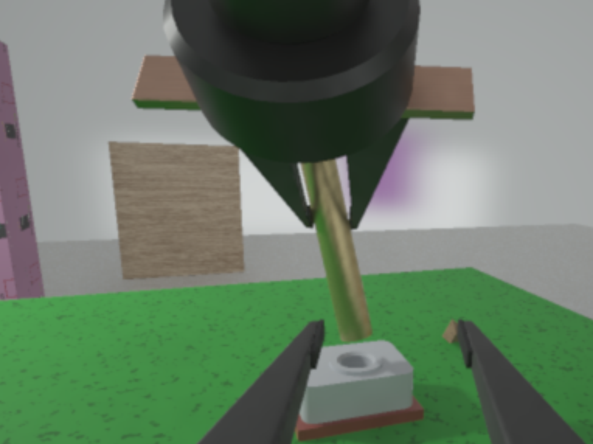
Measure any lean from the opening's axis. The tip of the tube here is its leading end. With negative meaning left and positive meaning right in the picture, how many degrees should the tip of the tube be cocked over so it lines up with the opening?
-13°
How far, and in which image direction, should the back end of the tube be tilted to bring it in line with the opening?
13° to the right
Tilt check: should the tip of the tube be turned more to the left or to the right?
left
